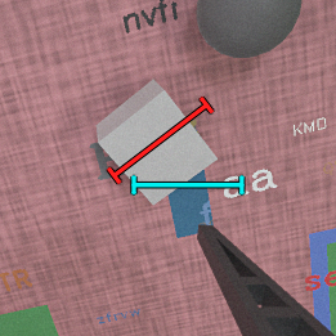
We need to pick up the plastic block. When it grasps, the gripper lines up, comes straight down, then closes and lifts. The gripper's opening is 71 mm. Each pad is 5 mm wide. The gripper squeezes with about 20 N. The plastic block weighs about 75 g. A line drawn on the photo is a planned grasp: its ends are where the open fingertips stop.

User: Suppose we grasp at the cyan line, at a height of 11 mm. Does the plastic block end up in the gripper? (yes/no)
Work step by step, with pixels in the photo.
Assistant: Open fingertips: [133, 185] and [241, 185]
Way in: clear.
The fingers overlap it by 24 mm from their tips.
They only catch its edge, so the first finger pushes it aside.
Answer: no
